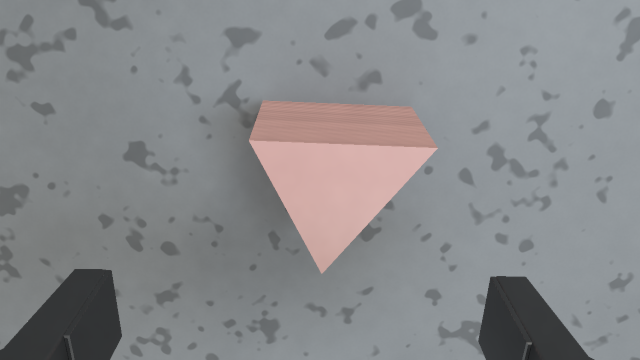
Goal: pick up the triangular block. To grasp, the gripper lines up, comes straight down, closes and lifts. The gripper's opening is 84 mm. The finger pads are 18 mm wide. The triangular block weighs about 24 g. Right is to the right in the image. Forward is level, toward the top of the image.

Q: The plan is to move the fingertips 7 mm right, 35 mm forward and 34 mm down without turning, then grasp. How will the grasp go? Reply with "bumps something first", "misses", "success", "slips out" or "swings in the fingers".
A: success
